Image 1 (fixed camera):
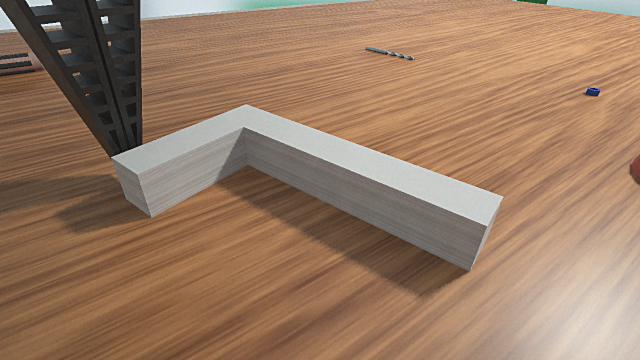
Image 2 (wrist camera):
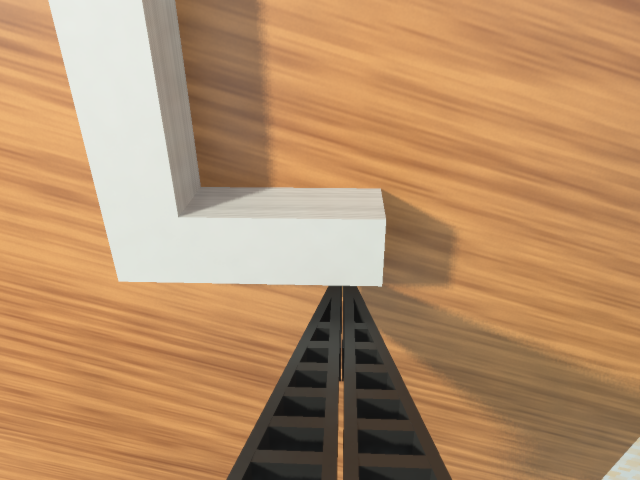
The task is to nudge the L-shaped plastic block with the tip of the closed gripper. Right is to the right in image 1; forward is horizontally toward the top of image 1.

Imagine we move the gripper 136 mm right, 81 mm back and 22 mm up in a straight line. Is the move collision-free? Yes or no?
No
